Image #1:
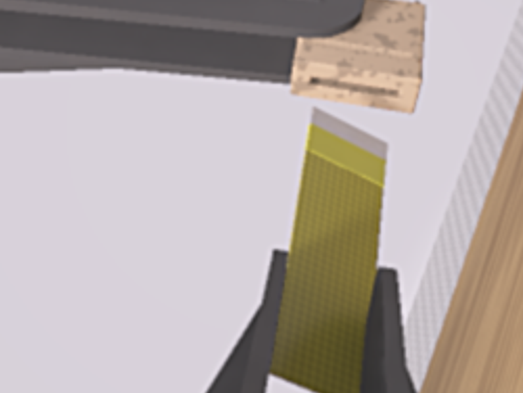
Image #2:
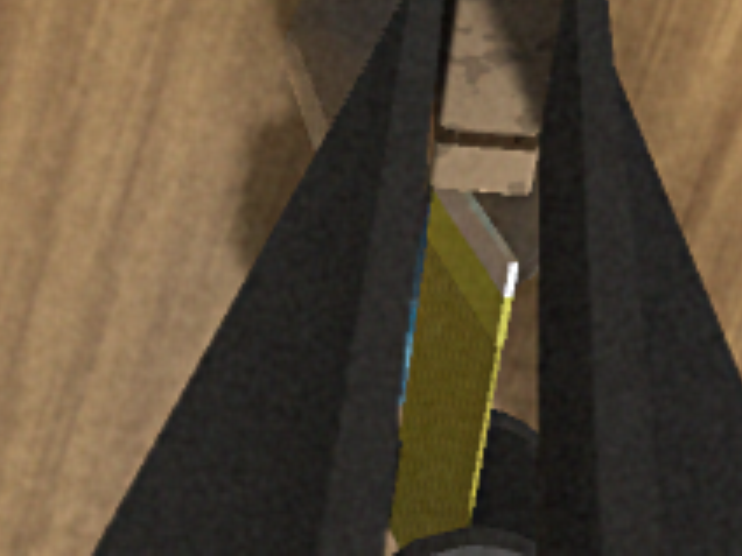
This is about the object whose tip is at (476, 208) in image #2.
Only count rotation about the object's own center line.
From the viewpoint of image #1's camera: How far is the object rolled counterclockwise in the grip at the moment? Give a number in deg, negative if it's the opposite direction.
-24

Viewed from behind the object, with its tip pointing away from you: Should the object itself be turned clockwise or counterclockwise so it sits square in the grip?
Counterclockwise

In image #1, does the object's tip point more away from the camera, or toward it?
Away

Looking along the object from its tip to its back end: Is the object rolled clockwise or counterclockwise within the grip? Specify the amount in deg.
Counterclockwise, 24°
